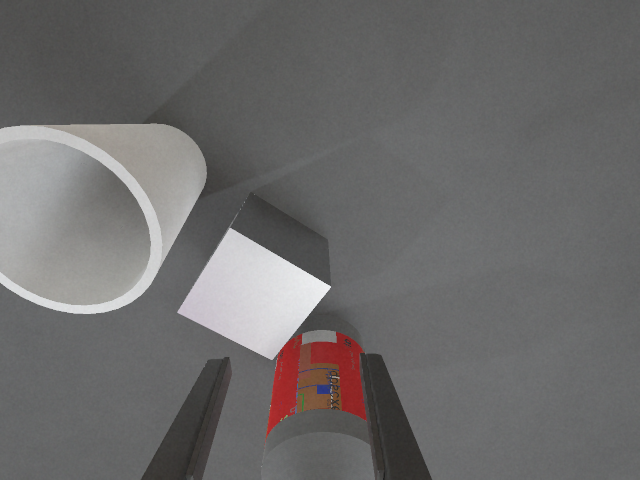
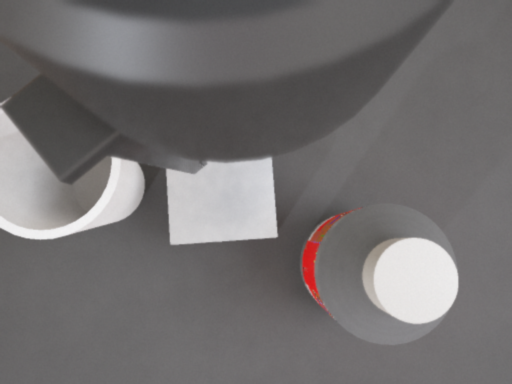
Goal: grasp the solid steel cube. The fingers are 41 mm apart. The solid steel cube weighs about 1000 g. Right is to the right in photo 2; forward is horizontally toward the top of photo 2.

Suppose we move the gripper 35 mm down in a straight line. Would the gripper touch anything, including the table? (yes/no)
no
